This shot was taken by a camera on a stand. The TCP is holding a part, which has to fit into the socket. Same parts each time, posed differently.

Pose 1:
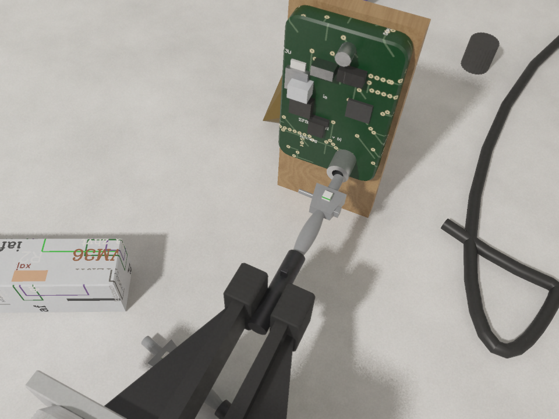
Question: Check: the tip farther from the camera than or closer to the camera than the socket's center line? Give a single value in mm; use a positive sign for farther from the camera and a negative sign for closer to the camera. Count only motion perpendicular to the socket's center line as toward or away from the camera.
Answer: 0
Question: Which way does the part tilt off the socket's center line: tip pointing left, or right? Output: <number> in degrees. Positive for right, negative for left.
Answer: +2
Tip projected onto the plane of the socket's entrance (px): (340, 175)

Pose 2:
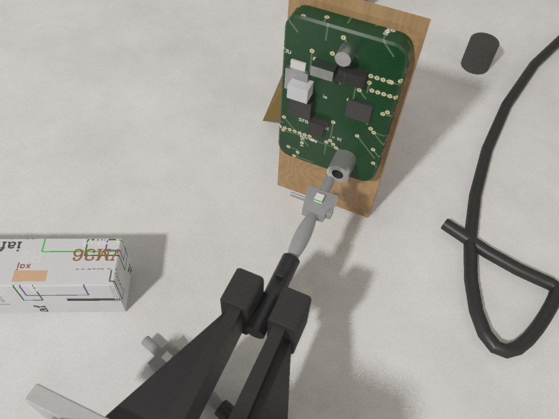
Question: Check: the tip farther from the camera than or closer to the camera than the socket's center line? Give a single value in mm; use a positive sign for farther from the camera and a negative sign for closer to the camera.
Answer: +2
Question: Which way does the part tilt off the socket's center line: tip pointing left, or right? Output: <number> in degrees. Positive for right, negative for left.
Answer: 0
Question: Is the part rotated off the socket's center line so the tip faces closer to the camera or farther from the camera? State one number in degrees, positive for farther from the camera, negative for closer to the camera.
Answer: 0
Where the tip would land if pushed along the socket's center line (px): (332, 175)

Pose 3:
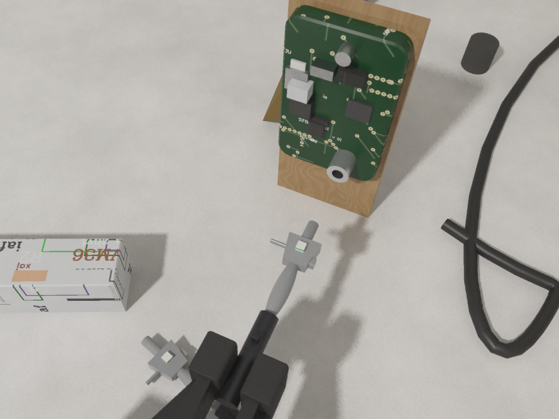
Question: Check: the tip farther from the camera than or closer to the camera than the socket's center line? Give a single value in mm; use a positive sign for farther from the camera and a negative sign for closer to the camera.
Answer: 0
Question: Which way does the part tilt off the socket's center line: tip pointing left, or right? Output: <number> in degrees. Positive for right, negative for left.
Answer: 0
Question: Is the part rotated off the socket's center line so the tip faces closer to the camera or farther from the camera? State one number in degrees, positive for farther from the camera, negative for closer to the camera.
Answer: 0
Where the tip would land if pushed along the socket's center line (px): (337, 174)

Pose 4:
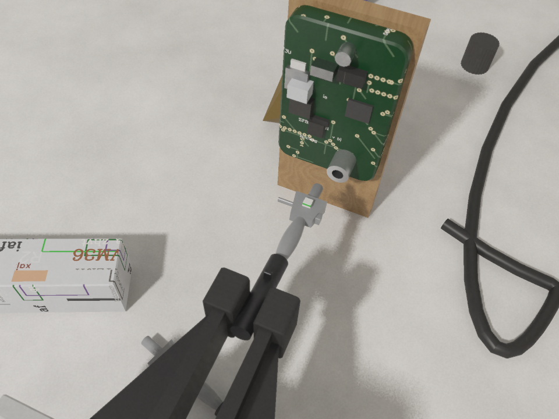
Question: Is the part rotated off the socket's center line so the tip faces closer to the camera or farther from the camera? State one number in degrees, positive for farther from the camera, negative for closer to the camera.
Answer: +8
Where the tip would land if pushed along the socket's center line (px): (326, 170)
